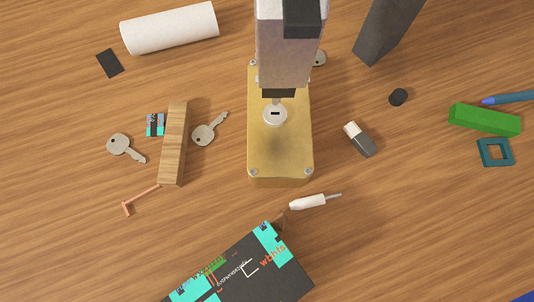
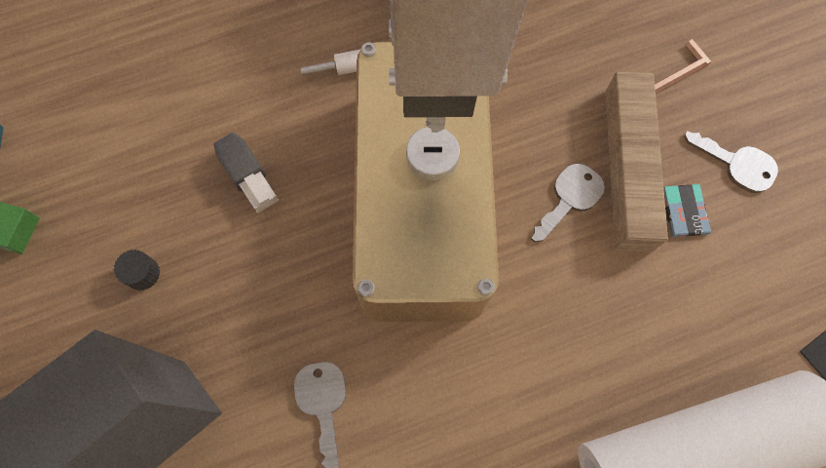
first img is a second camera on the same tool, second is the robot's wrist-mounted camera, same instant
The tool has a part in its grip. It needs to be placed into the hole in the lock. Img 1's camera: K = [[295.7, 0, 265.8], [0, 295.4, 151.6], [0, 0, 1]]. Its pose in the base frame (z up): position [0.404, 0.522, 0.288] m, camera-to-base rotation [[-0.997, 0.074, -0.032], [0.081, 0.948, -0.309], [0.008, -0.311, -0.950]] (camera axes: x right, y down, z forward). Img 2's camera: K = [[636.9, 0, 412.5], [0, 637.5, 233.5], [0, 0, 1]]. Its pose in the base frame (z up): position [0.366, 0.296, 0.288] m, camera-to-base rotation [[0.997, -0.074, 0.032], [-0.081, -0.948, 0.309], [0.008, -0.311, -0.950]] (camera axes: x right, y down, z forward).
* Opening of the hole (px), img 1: x=275, y=113
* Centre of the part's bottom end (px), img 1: x=276, y=104
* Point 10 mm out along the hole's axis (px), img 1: x=275, y=108
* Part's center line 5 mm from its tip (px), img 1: x=276, y=101
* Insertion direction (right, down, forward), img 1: [-0.01, 0.31, 0.95]
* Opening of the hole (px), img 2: x=433, y=149
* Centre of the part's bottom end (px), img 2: x=434, y=130
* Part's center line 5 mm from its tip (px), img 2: x=435, y=123
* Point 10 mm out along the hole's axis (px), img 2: x=433, y=138
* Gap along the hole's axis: 17.3 mm
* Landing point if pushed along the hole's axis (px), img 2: x=433, y=149
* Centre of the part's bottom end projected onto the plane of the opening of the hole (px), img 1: x=275, y=113

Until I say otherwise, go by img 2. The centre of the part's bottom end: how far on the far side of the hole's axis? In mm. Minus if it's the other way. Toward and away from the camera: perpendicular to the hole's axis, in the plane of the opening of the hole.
0.0
